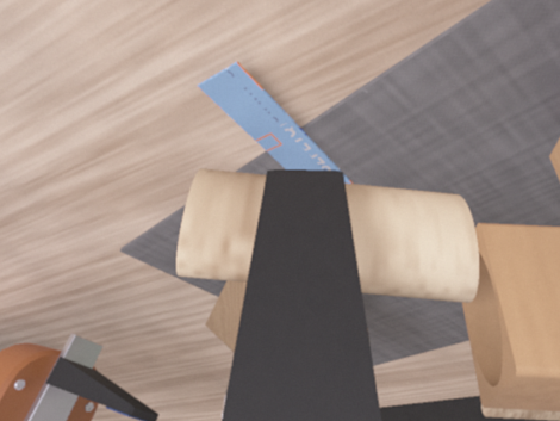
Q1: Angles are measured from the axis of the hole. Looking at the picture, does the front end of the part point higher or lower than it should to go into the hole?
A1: lower
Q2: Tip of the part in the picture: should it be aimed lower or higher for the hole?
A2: higher
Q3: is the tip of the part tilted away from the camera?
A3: yes
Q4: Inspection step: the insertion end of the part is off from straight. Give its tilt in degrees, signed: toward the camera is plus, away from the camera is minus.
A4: -4°
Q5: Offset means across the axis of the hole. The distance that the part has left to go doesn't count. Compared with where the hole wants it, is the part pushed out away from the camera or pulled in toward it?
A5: Pushed out
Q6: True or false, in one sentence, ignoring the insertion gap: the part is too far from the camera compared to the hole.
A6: True, it is too far from the camera.
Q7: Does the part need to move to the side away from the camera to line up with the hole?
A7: No
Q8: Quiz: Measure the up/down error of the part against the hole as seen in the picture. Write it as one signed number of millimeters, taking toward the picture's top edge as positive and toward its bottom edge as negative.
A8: +13.9 mm
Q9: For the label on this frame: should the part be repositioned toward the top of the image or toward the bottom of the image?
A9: Bottom
